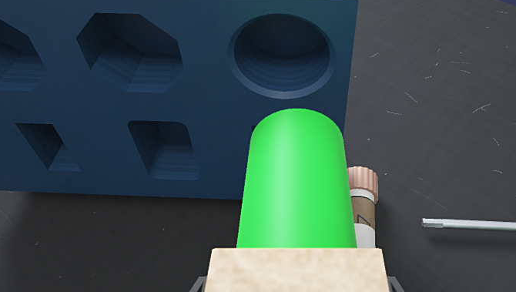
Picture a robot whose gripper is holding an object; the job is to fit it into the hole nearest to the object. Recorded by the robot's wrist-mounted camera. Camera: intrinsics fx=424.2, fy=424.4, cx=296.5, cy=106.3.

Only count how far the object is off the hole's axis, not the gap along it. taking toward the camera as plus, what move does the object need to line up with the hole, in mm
+15.3 mm
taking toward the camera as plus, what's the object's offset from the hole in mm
-15.3 mm
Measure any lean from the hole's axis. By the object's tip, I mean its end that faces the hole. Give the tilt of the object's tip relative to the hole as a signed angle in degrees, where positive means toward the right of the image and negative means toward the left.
-2°
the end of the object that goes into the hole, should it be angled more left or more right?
right
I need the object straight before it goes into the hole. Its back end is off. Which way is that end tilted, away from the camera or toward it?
Toward the camera.
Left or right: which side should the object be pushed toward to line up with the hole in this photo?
left
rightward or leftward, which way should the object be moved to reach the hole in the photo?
leftward
